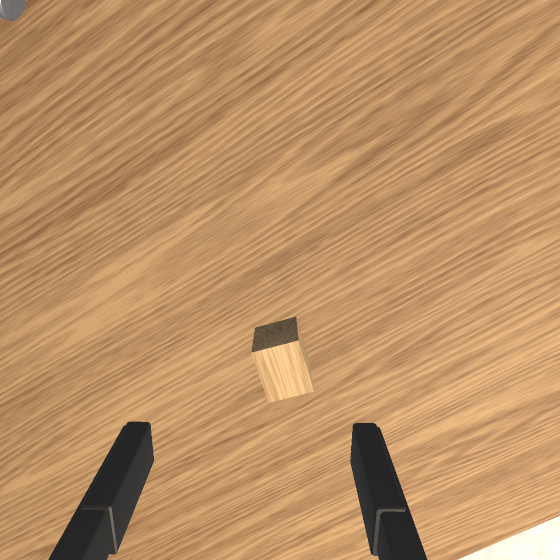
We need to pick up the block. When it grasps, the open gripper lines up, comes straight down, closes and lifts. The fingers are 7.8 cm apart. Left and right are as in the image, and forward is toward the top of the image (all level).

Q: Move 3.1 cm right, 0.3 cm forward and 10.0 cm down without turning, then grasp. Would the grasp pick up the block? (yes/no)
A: yes

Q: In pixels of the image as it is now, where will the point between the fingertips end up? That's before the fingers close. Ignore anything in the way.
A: (311, 330)

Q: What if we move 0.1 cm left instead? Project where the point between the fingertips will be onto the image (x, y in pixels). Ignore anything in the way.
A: (248, 442)

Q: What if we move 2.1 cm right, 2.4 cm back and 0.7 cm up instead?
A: (306, 506)

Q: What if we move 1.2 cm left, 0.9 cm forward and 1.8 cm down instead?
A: (227, 397)

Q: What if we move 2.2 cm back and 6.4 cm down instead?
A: (260, 399)

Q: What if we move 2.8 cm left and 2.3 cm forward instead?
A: (177, 392)

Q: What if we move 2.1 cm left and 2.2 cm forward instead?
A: (195, 394)

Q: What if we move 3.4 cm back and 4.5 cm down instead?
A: (258, 439)
